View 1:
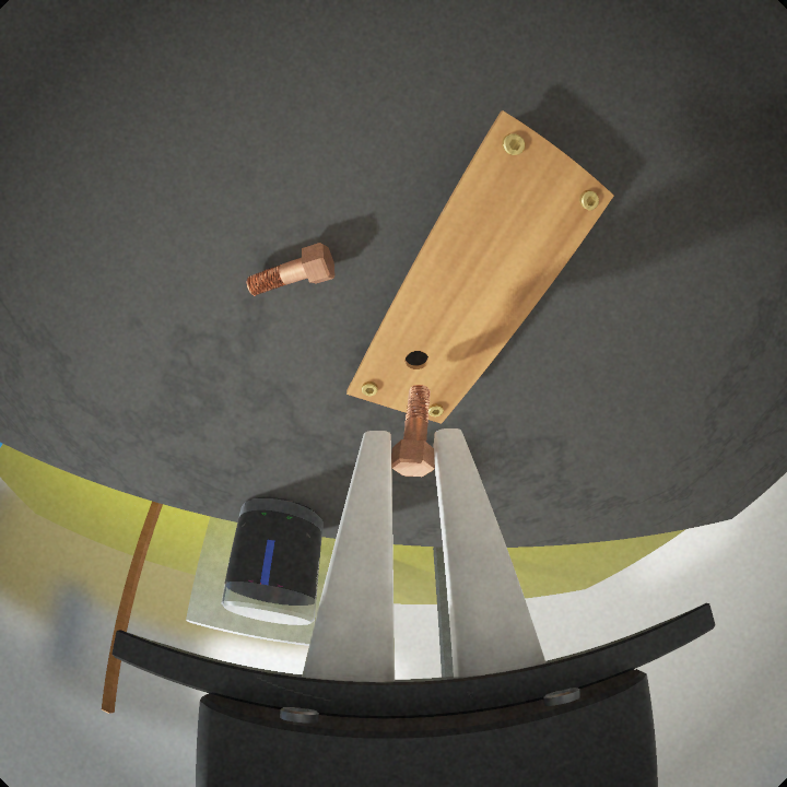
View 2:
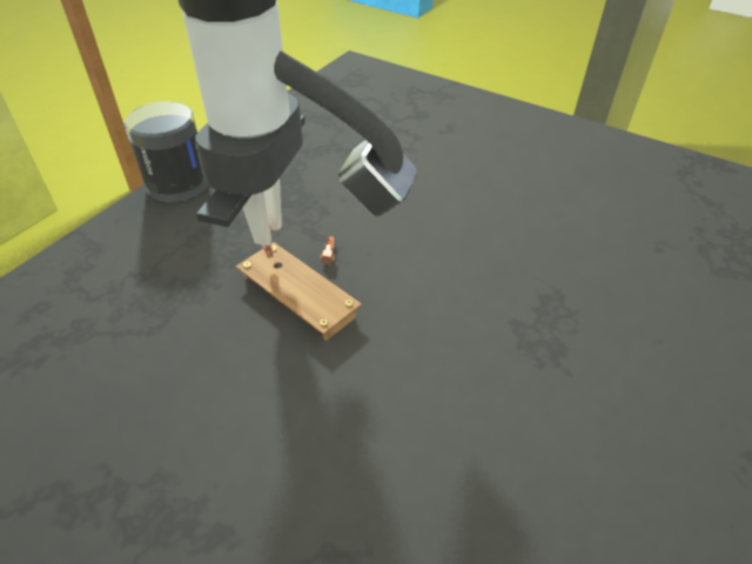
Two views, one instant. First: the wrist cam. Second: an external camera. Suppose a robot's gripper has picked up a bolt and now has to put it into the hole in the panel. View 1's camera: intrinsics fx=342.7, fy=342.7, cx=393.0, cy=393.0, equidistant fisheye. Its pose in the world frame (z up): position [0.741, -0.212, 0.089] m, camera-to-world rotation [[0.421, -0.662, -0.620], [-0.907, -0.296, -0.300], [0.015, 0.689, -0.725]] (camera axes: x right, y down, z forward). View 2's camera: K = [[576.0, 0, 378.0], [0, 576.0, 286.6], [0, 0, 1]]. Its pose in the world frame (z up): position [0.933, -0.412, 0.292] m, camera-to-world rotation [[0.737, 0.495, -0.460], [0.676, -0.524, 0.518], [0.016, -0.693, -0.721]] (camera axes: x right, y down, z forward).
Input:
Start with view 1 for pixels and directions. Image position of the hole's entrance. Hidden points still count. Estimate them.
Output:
(417, 360)

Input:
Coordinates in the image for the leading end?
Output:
(419, 390)

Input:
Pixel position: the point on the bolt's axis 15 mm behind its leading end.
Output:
(415, 438)

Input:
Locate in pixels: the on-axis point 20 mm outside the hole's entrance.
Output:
(422, 411)

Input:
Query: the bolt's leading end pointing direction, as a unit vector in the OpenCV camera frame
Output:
[0.12, -0.81, 0.58]

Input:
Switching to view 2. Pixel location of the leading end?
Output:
(270, 256)

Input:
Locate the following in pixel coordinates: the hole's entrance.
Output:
(277, 265)

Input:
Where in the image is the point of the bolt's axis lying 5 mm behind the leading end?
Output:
(268, 250)

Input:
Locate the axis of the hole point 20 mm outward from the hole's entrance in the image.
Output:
(274, 243)

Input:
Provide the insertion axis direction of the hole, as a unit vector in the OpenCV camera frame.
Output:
[-0.02, 0.69, 0.72]

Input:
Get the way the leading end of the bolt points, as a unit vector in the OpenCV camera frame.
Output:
[0.12, 0.81, 0.57]

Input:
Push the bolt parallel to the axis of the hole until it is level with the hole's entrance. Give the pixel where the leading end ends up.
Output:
(271, 264)

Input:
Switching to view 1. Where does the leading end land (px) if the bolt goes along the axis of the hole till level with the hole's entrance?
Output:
(417, 372)

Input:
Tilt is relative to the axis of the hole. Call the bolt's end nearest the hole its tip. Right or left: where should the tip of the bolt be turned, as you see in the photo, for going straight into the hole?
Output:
left

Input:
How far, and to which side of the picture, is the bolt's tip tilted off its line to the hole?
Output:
9° to the right

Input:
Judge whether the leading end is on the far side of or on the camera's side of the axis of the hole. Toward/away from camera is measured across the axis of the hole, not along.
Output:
far side

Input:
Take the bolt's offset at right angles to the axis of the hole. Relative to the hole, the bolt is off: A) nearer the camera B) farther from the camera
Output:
B

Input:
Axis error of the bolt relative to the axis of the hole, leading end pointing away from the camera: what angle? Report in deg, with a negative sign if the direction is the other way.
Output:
-10

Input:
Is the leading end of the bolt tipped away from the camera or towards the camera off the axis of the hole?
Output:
towards

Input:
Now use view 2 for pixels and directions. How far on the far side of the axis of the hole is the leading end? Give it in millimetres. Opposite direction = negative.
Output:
+1.9

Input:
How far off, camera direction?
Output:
1.9 mm too far from the camera.
